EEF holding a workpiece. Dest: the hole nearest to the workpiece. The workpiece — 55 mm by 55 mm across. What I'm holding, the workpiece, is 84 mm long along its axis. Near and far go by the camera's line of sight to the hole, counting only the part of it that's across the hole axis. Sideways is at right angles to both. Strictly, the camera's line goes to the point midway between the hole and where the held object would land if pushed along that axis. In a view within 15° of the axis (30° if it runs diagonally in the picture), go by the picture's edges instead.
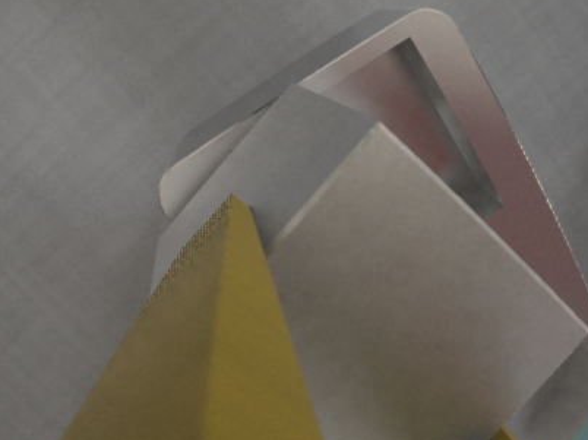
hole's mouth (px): (374, 179)
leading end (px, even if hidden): (299, 223)
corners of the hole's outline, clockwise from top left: (230, 151), (410, 36), (504, 206), (340, 309)
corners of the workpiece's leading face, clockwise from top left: (291, 86), (429, 210), (306, 345), (163, 237)
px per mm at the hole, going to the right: 3.5
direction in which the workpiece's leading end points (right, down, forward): [-0.15, -0.26, 0.95]
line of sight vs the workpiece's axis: 19°
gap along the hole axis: 0.45 cm
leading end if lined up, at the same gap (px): (377, 184)
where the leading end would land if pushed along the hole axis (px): (298, 218)
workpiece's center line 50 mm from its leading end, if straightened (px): (318, 304)
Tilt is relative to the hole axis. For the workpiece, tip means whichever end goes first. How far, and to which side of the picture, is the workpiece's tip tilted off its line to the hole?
6° to the left
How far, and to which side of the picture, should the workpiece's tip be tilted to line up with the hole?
6° to the right
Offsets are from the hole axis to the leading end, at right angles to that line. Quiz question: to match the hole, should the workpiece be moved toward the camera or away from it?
Toward it
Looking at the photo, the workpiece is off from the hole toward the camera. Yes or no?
No
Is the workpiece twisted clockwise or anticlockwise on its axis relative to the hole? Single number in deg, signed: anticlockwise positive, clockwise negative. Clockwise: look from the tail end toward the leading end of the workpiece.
15
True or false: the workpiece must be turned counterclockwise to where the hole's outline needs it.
False
